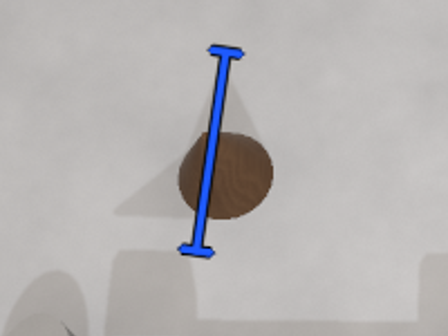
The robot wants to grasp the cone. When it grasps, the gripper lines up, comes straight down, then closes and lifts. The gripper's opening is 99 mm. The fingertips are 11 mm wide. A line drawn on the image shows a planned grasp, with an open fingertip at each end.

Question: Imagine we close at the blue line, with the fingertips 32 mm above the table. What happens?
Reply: It's held firmly, and lifts cleanly.
